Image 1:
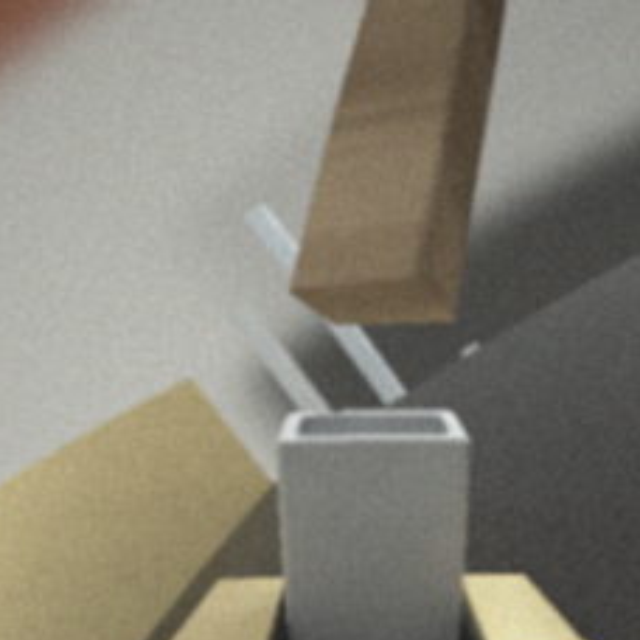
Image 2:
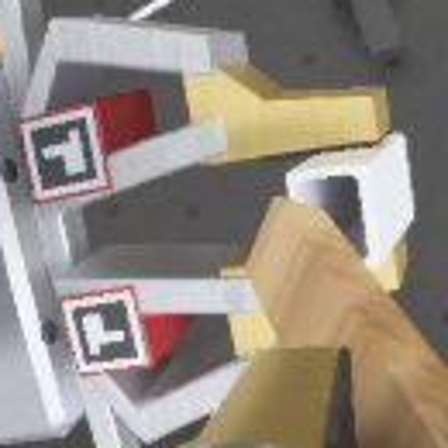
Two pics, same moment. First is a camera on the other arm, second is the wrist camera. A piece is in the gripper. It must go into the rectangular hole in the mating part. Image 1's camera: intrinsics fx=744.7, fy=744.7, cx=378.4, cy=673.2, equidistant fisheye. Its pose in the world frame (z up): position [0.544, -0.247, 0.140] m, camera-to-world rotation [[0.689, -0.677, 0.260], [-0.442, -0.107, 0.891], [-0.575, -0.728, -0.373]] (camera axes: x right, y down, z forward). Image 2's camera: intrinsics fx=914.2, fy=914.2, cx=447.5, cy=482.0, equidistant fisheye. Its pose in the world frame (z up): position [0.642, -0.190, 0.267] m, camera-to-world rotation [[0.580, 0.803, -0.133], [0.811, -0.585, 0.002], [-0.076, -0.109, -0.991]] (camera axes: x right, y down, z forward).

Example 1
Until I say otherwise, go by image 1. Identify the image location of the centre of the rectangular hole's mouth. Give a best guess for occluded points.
[371, 423]
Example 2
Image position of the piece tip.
[371, 304]
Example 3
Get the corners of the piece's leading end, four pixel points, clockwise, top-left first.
[284, 290], [414, 277], [457, 321], [335, 326]
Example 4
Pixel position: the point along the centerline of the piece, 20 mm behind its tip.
[407, 133]
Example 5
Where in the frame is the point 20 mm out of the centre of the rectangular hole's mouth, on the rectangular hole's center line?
[370, 223]
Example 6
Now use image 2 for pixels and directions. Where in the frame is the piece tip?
[284, 241]
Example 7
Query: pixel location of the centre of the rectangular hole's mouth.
[332, 221]
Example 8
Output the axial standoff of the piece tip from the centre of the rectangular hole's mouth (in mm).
12.3 mm
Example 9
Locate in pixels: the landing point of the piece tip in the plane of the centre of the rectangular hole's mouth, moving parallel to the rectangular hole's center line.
[305, 223]
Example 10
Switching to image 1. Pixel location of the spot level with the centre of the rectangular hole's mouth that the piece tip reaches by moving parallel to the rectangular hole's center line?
[371, 433]
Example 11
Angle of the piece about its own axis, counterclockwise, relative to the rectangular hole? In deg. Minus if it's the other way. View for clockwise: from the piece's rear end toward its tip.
-33
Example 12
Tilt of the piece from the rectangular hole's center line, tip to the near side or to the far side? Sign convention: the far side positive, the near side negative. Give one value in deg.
-27
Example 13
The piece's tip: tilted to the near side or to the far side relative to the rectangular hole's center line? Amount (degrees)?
near side, 27 deg
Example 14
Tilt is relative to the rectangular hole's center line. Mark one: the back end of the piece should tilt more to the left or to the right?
left
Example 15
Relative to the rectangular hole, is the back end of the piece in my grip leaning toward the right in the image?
Yes
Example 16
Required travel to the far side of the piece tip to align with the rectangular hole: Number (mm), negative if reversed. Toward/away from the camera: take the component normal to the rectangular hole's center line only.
4.6
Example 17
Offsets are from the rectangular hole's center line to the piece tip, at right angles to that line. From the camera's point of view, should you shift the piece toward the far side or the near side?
The far side
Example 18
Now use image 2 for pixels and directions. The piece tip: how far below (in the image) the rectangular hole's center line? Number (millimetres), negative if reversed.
0.4
